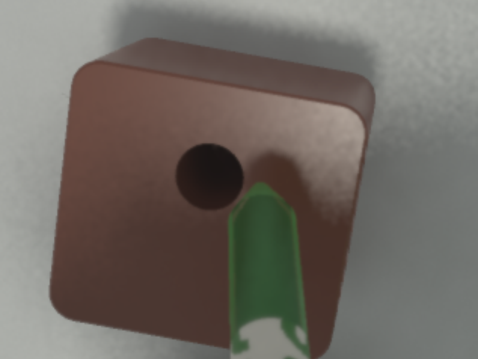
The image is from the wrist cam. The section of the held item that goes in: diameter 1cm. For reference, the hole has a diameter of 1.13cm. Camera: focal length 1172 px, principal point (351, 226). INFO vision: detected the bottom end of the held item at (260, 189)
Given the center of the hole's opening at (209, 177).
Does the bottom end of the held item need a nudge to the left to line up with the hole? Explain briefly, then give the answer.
Tip at (260, 189), hole at (209, 177)
Gap along the axis ≈ 9.2 mm
Pushed straight in, it lands at (267, 176)
Its miss has a component of 58.3 px to the right
Scale that way ≈ 6.11 px/mm
Offset = 58.3 / 6.11 = 9.5 mm
=> Yes
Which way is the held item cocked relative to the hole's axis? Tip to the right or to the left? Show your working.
Tip at (260, 189)
30 mm back along its center line: (267, 312)
If it were straight, that would be at (230, 240)
The difference has a component of 32.6 px to the right
At about 7.53 px/mm, that's 32.6 / 7.53 = 4.3 mm
Its rear end leans asin(4.3 / 30) = 8° that way, so its tip points to the left
=> Left
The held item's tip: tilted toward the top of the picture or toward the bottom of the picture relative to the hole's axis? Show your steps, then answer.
Tip at (260, 189)
30 mm back along its center line: (267, 312)
If it were straight, that would be at (230, 240)
The difference has a component of 76.8 px toward the bottom of the picture
At about 7.25 px/mm, that's 76.8 / 7.25 = 10.6 mm
Its rear end leans asin(10.6 / 30) = 21° that way, so its tip points toward the top of the picture
=> Up
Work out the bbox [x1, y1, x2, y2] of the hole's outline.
[175, 143, 243, 210]
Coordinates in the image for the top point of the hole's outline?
(208, 143)
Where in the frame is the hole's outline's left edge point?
(175, 176)
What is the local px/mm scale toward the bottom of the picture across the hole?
6.0
